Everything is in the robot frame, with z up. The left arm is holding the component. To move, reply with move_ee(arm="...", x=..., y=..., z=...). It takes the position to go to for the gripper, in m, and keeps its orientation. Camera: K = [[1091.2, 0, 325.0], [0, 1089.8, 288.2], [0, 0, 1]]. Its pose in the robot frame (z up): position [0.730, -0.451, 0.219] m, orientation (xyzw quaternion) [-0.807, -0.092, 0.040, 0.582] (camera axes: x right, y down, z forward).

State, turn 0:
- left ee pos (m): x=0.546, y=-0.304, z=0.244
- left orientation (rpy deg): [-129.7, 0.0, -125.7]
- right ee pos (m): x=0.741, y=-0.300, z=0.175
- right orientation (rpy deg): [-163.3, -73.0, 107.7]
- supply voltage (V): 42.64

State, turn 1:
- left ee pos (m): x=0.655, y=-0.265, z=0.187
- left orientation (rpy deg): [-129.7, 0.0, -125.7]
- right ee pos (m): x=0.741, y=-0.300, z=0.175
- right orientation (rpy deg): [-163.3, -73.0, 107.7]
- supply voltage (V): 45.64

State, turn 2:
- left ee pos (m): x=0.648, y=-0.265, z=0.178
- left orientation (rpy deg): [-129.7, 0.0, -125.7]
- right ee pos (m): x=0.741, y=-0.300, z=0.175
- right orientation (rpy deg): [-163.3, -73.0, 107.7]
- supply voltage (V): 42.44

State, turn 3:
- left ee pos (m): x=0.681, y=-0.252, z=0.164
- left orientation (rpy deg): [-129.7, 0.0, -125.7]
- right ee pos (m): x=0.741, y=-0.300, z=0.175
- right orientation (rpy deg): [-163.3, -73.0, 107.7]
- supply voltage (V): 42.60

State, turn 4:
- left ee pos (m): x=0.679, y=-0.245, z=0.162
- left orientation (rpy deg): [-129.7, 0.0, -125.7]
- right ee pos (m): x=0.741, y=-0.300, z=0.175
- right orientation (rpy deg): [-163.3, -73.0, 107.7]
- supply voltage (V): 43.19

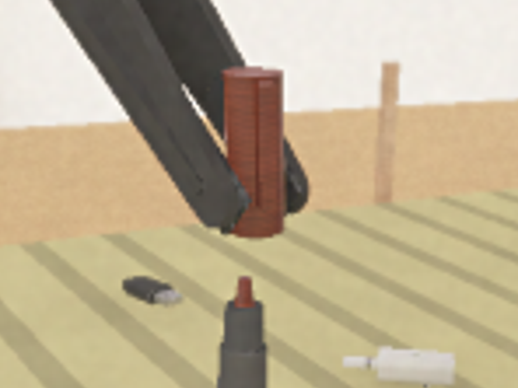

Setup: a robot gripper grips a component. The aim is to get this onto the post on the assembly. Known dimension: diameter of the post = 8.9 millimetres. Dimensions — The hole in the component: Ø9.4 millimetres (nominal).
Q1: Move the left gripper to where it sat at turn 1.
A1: move_ee(arm="left", x=0.655, y=-0.265, z=0.187)

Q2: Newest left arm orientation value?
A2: [-129.7, 0.0, -125.7]

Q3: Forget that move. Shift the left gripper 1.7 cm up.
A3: move_ee(arm="left", x=0.679, y=-0.245, z=0.179)
